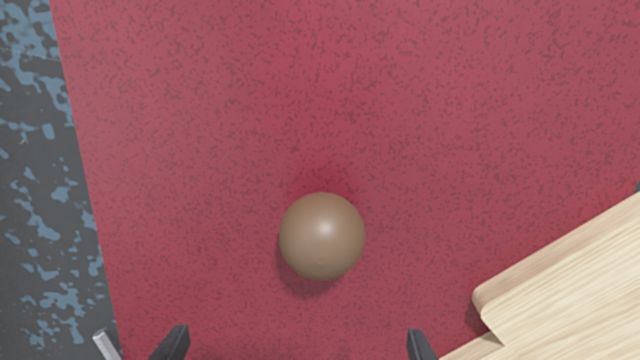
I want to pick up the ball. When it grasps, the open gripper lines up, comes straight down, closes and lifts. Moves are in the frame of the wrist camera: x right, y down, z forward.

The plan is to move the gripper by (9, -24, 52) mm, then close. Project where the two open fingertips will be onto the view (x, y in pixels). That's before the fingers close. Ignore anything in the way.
(247, 238) and (400, 240)

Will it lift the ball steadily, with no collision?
Yes
